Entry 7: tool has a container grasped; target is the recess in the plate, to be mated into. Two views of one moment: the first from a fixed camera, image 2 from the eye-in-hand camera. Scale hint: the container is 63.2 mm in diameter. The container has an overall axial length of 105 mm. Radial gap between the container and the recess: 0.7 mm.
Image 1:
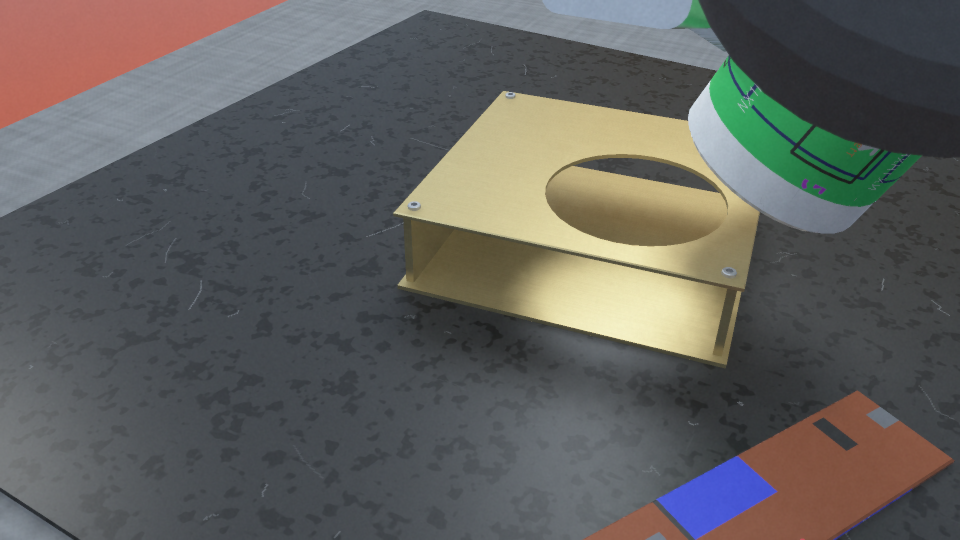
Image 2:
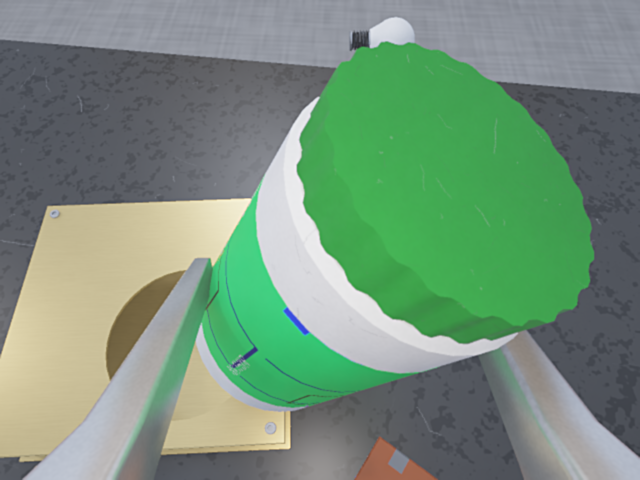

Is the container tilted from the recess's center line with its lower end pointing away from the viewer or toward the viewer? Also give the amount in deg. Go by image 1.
Away, 3°

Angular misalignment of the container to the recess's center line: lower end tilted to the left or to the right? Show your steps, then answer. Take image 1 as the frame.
Lower end at [768, 165]
10 mm back along its center line: [788, 142]
If it were straight, that would be at [775, 137]
The difference has a component of 13.6 px to the right
At about 3.29 px/mm, that's 13.6 / 3.29 = 4.1 mm
Its upper end leans asin(4.1 / 10) = 24° that way, so its lower end points to the left
Final answer: Left

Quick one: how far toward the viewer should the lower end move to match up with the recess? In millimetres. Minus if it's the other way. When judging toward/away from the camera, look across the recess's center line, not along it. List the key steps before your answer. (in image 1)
Image 1: lower end at [768, 165], recess at [635, 196]
Image 2: lower end at [278, 323], recess at [183, 338]
Let g be the gap along the axis, d the offset away from image 1's camera, and s the offset to the right in image 1
s ≈ 41.6 mm
In image 1 it looks 14.9 mm out along the axis: 0.87 g + 0.49 d - 0.04 s = 14.9
In image 2 it looks 27.5 mm across the axis (right is positive): 0.67 d + 0.74 s = 27.5
Solving: g = 21.8 mm, d = -4.9 mm
Final answer: -4.9

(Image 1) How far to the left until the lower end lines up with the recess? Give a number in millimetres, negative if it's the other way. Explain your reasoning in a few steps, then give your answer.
Lower end at [768, 165], recess at [635, 196]
Gap along the axis ≈ 21.8 mm
Pushed straight in, it lands at [755, 222]
Its miss has a component of 122.5 px to the right
Scale that way ≈ 2.94 px/mm
Offset = 122.5 / 2.94 = 41.7 mm
Final answer: 41.7
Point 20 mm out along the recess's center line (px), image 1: [642, 145]
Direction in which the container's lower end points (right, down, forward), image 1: [-0.39, 0.64, 0.66]
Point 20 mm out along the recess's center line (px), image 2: [169, 323]
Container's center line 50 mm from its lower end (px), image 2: [337, 274]
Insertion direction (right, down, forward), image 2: [0.00, 0.48, 0.88]
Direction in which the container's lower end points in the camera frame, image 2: [-0.42, 0.43, 0.80]
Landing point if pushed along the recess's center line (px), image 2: [282, 339]

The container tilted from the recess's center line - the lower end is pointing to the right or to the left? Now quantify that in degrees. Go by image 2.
Left, 25°
